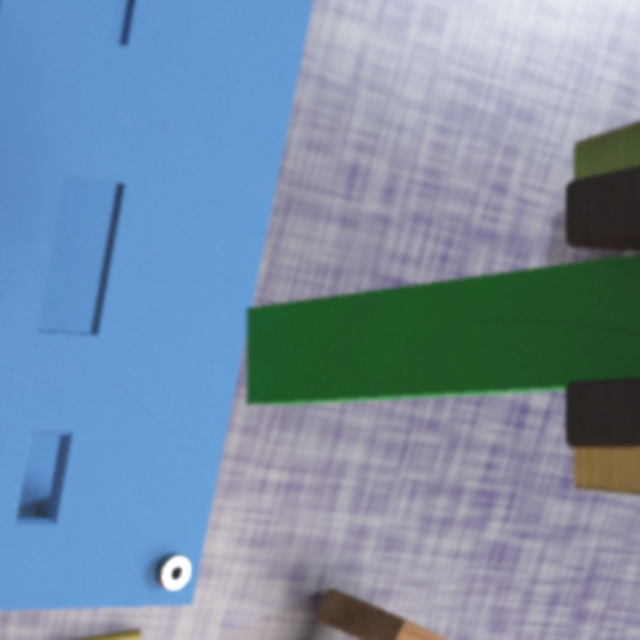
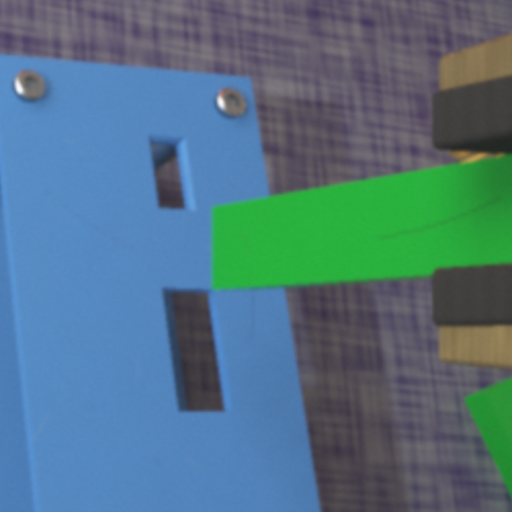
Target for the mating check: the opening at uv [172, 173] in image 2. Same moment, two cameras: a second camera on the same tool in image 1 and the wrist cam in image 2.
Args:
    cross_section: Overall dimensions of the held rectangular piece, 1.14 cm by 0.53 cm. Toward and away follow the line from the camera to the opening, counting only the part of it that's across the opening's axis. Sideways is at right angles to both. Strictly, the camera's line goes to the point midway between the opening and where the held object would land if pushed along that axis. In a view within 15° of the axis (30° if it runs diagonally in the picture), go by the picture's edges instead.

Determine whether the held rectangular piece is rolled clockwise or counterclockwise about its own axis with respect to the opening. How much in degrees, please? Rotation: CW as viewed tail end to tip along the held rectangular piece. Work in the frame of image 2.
1° counterclockwise

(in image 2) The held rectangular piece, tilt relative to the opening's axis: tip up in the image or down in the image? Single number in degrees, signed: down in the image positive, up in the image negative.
-12

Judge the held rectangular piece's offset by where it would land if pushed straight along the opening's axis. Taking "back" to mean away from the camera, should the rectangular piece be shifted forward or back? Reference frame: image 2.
back

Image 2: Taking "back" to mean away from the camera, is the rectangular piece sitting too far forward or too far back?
too far forward

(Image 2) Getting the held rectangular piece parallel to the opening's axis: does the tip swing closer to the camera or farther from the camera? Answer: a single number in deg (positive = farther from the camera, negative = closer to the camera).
-8
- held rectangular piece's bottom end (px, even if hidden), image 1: (260, 357)
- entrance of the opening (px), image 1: (43, 478)
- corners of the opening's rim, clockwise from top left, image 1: (33, 435), (68, 436), (53, 520), (18, 520)
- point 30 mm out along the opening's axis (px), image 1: (194, 546)
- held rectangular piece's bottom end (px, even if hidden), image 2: (226, 248)
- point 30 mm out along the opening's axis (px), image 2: (296, 91)
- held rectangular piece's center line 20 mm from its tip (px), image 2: (329, 236)
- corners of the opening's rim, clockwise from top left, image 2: (152, 138), (182, 141), (192, 208), (161, 206)
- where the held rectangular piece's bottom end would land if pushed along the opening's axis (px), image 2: (132, 298)
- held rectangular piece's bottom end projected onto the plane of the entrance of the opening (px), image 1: (134, 324)
